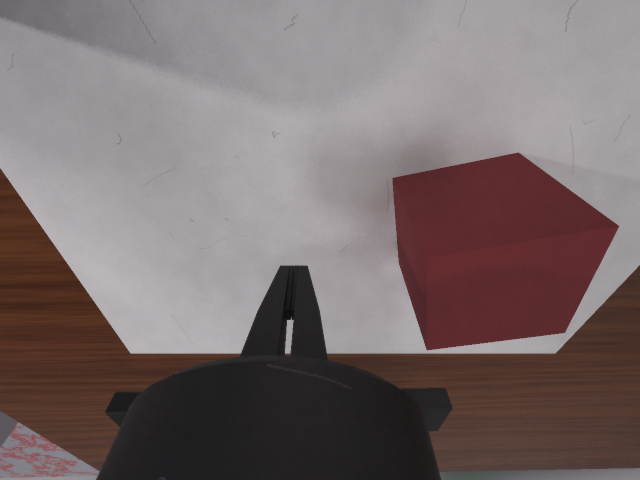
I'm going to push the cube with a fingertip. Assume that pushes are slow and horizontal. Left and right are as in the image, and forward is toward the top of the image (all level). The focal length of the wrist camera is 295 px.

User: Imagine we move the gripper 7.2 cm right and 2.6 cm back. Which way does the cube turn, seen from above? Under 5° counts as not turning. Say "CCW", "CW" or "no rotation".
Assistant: CCW

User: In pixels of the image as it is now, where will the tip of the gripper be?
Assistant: [441, 305]
